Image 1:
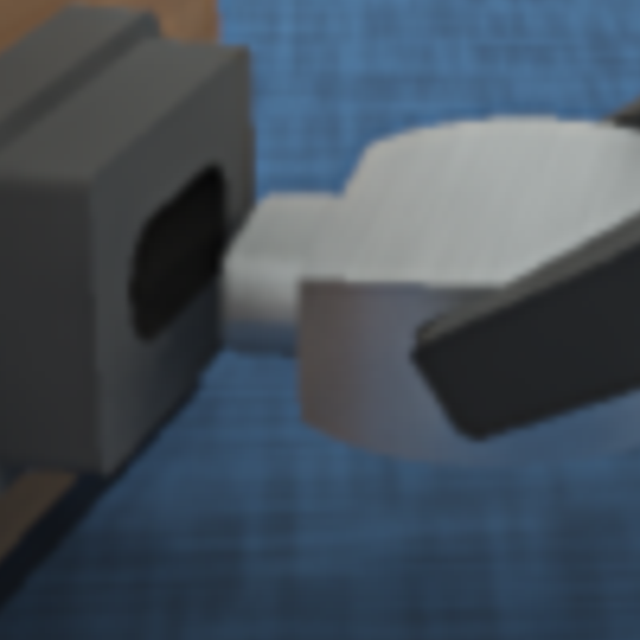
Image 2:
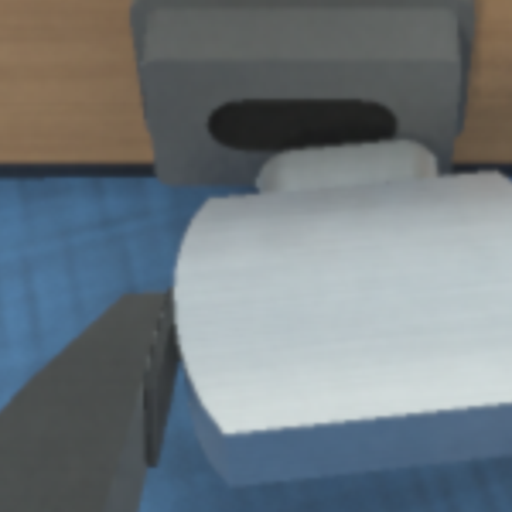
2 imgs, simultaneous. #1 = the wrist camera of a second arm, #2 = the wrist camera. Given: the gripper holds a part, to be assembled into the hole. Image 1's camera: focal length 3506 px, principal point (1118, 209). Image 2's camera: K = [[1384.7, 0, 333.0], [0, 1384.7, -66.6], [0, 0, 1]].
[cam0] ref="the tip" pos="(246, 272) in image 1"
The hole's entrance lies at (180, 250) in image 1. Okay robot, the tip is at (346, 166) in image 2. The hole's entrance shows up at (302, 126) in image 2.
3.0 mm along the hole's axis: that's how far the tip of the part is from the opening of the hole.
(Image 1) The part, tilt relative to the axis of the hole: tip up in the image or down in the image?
down
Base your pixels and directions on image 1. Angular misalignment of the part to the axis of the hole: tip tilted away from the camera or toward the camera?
toward
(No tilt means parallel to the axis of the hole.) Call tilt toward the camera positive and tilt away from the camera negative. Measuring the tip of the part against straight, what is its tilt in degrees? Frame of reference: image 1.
+6°
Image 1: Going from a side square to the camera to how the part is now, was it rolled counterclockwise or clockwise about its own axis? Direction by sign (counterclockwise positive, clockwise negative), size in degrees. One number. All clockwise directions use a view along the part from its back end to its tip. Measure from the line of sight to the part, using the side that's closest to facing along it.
+20
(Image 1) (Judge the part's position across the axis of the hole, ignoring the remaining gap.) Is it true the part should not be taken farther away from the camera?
Yes
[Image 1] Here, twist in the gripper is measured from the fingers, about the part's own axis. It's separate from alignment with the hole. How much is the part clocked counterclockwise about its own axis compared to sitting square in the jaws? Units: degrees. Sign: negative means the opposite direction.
0
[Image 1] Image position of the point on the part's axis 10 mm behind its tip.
(389, 277)
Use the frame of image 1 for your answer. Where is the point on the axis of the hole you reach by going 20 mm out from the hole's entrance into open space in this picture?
(466, 273)
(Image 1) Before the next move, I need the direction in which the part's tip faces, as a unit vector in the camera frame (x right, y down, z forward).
[-1.00, -0.04, -0.05]
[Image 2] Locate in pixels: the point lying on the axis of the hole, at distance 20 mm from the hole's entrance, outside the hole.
(299, 289)
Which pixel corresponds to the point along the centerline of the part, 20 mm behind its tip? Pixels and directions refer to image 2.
(371, 332)
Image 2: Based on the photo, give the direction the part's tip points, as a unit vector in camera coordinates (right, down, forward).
[-0.12, -0.68, 0.73]
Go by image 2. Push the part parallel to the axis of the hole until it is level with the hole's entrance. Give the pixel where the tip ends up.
(346, 143)
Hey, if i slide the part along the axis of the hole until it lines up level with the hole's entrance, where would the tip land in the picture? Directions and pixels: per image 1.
(204, 269)
